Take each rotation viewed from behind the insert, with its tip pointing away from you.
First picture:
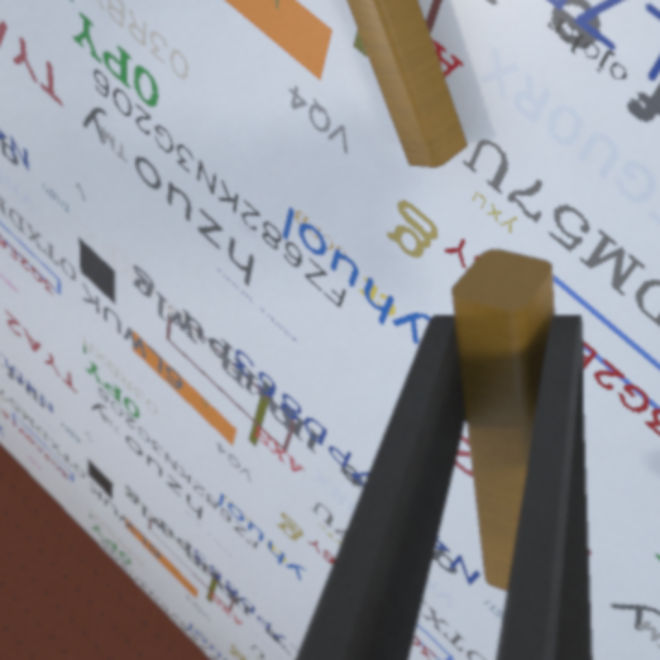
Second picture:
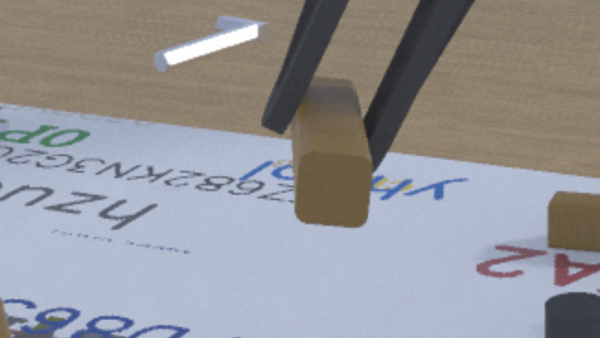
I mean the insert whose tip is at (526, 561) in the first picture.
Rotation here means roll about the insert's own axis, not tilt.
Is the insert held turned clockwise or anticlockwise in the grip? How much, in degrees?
clockwise, 20°
